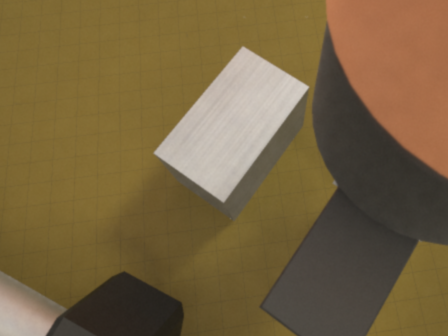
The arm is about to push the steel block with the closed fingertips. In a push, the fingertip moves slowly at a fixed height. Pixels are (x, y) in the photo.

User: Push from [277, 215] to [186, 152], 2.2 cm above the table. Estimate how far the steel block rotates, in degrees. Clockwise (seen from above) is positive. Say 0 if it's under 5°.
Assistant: 50
